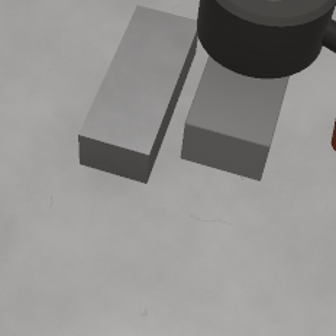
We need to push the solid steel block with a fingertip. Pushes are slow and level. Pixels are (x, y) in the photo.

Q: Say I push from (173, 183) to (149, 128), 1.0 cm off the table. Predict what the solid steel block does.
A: It slides, and turns clockwise by about 15° (seen from above).
